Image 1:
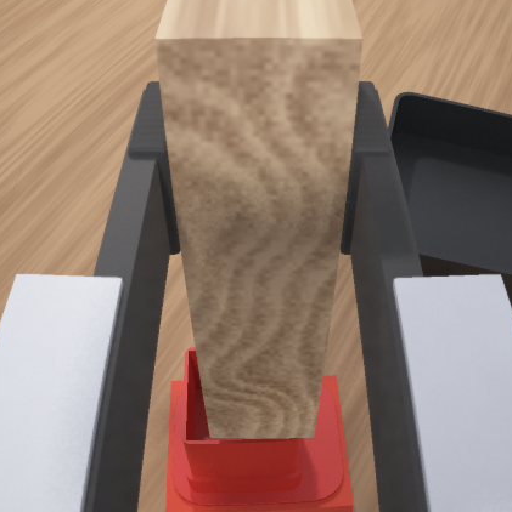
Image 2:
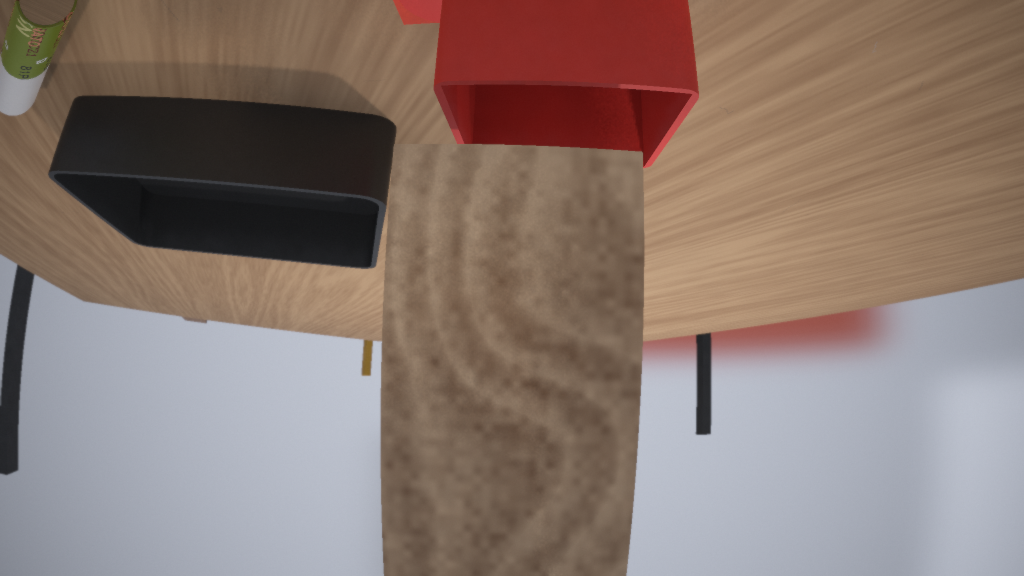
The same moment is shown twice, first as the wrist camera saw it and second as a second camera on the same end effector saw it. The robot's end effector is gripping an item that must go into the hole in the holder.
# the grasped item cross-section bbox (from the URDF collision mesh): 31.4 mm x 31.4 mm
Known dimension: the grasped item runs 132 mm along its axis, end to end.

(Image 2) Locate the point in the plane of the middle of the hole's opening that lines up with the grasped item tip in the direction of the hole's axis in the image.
(519, 114)
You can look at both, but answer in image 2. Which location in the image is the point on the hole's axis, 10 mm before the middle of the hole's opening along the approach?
(562, 187)
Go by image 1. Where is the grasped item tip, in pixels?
(262, 394)
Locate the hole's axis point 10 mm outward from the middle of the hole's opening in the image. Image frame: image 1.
(239, 377)
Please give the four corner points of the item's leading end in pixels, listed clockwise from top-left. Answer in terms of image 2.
(394, 144), (642, 151), (601, 206), (431, 201)
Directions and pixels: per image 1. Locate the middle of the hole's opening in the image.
(240, 392)
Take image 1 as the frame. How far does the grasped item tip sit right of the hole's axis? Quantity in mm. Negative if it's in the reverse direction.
7
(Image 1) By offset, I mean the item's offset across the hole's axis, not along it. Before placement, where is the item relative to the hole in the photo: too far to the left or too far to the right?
It's too far to the right.
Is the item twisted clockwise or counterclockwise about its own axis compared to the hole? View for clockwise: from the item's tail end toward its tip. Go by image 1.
Clockwise
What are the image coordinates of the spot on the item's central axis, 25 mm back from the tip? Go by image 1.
(261, 352)
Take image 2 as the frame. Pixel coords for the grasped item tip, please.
(517, 179)
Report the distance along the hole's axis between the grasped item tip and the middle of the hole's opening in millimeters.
11 mm
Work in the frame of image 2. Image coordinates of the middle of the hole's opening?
(562, 131)
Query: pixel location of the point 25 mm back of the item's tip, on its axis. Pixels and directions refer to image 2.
(512, 344)
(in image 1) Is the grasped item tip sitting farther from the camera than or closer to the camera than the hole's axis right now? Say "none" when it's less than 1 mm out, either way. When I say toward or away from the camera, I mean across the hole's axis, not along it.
Closer
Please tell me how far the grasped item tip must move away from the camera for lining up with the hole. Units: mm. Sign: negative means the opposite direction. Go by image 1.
7
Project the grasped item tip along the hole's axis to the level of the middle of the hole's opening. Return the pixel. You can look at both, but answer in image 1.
(262, 410)
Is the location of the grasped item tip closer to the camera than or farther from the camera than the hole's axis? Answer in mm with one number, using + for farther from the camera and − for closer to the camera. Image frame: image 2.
-7
